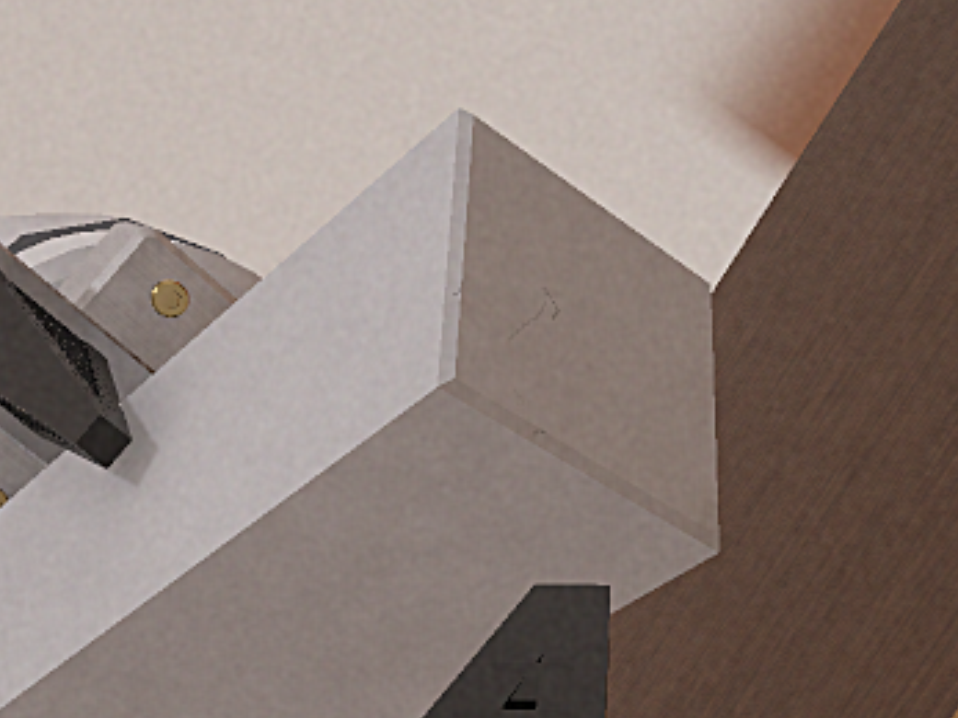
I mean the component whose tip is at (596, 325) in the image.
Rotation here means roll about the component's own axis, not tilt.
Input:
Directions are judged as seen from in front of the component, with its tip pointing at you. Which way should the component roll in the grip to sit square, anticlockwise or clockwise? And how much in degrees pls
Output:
Clockwise, 15 degrees
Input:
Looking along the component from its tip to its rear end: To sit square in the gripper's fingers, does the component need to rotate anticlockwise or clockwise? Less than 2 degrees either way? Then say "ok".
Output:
Clockwise
